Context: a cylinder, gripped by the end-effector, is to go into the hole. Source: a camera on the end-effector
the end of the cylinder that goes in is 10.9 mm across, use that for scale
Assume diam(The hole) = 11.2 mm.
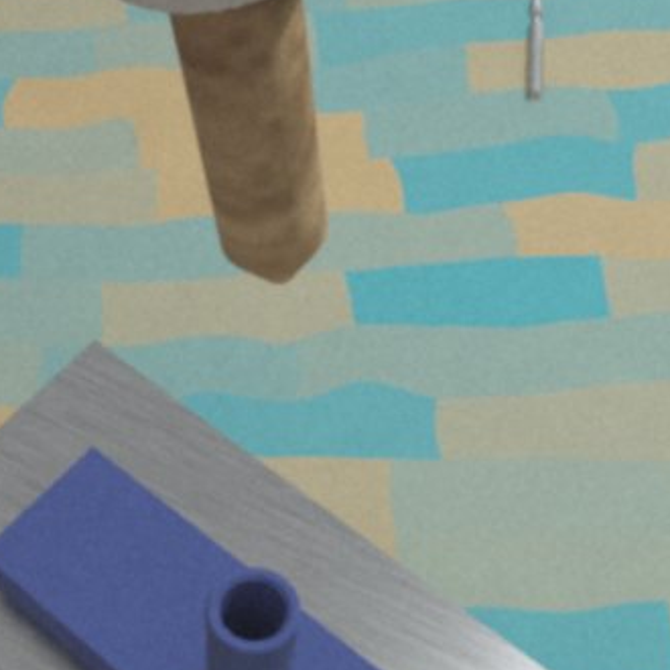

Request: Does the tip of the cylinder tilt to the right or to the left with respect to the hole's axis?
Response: right

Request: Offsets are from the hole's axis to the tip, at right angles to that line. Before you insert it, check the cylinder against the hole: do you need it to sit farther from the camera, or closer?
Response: Closer

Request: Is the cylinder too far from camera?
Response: Yes

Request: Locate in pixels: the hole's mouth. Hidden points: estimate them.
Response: (253, 608)

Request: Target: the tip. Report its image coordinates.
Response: (280, 272)

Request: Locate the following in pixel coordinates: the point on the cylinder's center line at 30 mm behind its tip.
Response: (242, 49)

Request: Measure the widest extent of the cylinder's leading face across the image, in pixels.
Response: 30 px

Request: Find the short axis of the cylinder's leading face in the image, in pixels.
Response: 23 px

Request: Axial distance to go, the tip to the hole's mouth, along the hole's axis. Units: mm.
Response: 84.6 mm

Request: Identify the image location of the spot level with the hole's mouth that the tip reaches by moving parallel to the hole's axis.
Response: (254, 600)

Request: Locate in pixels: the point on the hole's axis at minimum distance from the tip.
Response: (277, 284)
